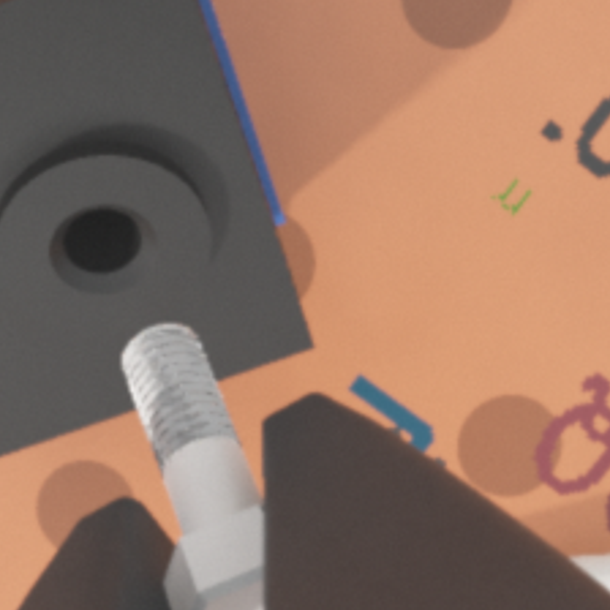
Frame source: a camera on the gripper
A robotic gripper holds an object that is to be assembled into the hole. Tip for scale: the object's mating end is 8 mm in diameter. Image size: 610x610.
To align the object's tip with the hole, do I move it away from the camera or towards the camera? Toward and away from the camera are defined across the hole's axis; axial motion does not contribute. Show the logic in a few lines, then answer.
Tip at (160, 351), hole at (104, 250)
Gap along the axis ≈ 26.4 mm
Pushed straight in, it lands at (128, 195)
Its miss has a component of 50.1 px towards the camera
Scale that way ≈ 7.43 px/mm
Offset = 50.1 / 7.43 = 6.7 mm
So: away
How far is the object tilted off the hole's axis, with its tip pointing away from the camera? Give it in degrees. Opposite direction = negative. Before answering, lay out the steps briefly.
If it were straight, the object would be seen about 41° from end-on
It's seen about 48° from end-on
Its tail end leans 48 - 41 = 7° away from the camera, so its tip points towards the camera
So: -7
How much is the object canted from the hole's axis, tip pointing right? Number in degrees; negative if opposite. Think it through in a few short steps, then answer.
Tip at (160, 351)
30 mm back along its center line: (255, 602)
If it were straight, that would be at (208, 589)
The difference has a component of 45.0 px right
At about 11.96 px/mm, that's 45.0 / 11.96 = 3.8 mm
Its tail end leans asin(3.8 / 30) = 7° that way, so its tip points left
So: -7
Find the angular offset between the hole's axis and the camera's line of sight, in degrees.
37°
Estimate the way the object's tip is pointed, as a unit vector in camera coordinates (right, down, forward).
[-0.30, -0.78, 0.55]
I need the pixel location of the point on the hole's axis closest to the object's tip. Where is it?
(131, 408)
